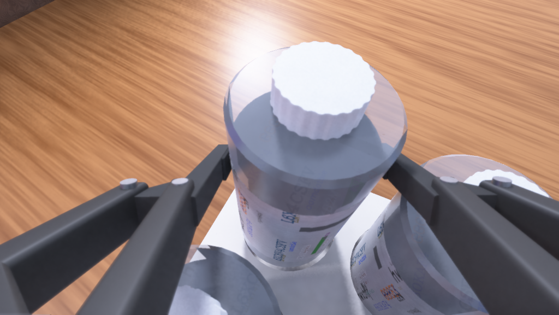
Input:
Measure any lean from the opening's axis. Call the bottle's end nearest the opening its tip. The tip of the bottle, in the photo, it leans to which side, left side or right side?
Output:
left

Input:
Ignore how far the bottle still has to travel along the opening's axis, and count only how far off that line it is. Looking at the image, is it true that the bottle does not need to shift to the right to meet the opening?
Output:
No

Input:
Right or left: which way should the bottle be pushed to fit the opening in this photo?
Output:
It should be pushed to the right.

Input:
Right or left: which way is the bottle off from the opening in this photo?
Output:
It's off to the left.
